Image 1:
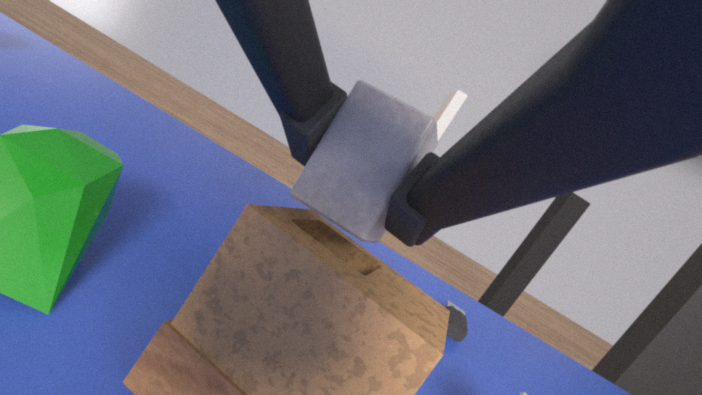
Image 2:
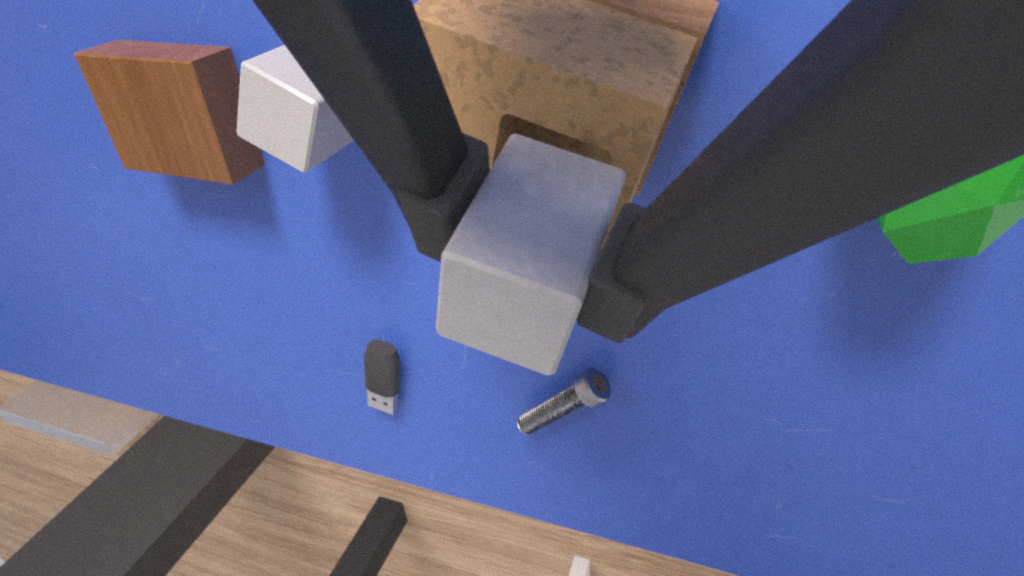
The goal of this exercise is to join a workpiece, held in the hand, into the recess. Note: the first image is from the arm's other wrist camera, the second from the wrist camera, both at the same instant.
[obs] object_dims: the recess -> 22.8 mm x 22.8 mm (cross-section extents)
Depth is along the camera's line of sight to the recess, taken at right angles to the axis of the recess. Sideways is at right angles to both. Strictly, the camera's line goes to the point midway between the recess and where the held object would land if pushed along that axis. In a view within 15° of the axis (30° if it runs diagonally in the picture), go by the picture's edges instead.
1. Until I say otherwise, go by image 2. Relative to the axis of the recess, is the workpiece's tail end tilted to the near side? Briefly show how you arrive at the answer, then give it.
If it were straight, the workpiece would be seen about 38° from end-on
It's seen about 42° from end-on
Its tail end leans 42 - 38 = 4° to the far side, so its leading end points to the near side
=> No
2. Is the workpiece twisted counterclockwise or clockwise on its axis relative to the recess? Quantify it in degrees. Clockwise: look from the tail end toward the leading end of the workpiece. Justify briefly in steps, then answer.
Across its leading end, its midline runs from (507, 177) to (608, 211)
Matched to the recess, that would run from (507, 177) to (608, 211)
So it's rolled about 0°
=> 0°
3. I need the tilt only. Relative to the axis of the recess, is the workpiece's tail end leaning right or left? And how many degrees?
Right, 5°
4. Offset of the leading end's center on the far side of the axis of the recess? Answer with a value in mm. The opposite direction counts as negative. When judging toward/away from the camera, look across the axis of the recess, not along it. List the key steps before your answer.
Image 2: leading end at (557, 194), recess at (544, 180)
Image 1: leading end at (335, 220), recess at (339, 244)
Let g be the gap along the axis, d the offset away from image 2's camera, and s the offset to the right in image 2
s ≈ 3.5 mm
In image 2 it looks 0.9 mm out along the axis: 0.61 g + 0.79 d - 0.02 s = 0.9
In image 1 it looks 4.5 mm out along the axis: 0.98 g + 0.19 d + 0.09 s = 4.5
Solving: g = 4.7 mm, d = -2.4 mm
=> -2.4
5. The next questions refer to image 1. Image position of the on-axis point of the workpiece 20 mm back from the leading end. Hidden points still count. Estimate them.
(375, 154)
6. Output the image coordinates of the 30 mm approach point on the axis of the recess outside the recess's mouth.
(404, 148)
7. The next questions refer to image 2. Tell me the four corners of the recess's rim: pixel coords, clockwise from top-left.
(502, 111), (614, 153), (583, 242), (485, 203)
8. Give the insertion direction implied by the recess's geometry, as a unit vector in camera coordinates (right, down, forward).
[0.37, -0.64, 0.67]
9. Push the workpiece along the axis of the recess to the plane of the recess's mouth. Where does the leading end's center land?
(564, 181)
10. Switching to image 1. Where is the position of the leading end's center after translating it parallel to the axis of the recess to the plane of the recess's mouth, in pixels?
(325, 235)
